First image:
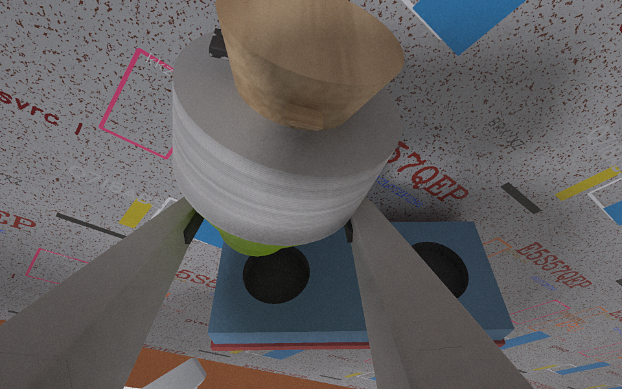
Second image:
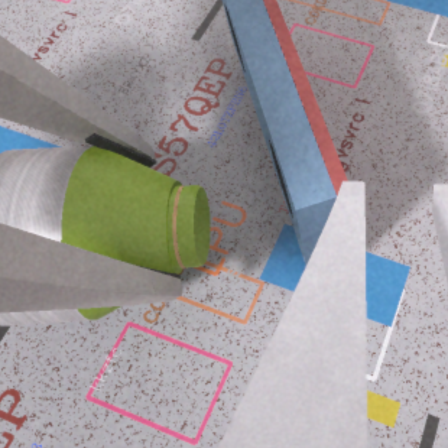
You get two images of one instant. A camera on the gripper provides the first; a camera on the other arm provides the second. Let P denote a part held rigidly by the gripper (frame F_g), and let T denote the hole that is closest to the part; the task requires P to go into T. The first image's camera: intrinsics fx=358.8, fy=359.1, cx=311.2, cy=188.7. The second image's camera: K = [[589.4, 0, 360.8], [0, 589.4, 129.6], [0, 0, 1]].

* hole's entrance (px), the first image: [276, 271]
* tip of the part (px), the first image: [254, 225]
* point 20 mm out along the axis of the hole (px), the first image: [272, 247]
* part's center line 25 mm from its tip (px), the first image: [267, 183]
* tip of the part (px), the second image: [202, 225]
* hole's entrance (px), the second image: [280, 178]
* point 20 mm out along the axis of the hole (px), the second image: [225, 196]
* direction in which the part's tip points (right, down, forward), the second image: [1.00, -0.05, 0.06]
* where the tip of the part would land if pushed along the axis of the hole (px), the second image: [286, 198]
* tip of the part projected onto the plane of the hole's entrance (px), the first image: [262, 264]

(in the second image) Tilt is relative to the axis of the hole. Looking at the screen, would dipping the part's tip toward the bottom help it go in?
No

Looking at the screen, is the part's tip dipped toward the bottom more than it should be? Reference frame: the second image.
Yes

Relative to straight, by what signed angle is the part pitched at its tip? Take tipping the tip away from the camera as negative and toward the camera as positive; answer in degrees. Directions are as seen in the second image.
+7.1°

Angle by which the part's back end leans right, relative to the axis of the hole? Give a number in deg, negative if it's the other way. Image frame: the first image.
15.6
